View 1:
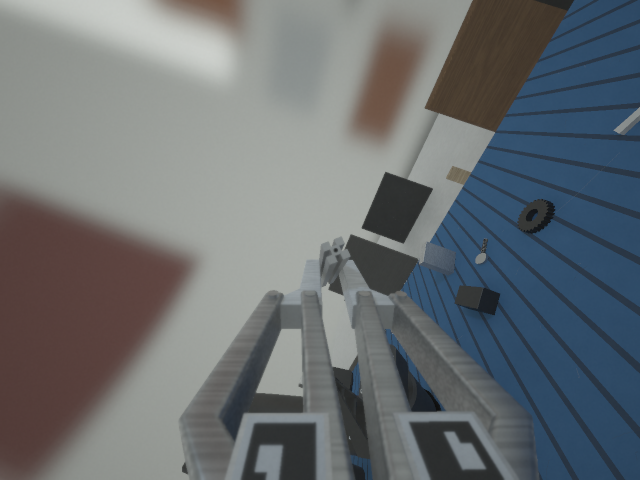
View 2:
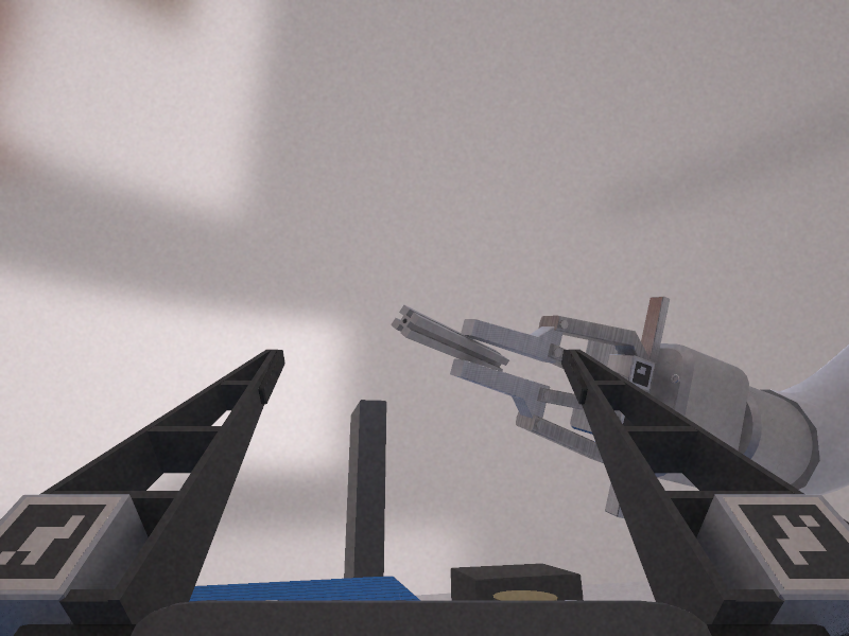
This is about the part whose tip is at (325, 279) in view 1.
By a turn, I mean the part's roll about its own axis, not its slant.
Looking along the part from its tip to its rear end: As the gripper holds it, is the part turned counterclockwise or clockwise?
Clockwise

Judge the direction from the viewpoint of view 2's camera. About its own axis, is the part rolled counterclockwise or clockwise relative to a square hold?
Clockwise

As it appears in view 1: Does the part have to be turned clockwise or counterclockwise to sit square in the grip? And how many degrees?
22° clockwise

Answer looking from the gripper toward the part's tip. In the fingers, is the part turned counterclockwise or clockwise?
Counterclockwise

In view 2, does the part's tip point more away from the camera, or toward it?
Toward
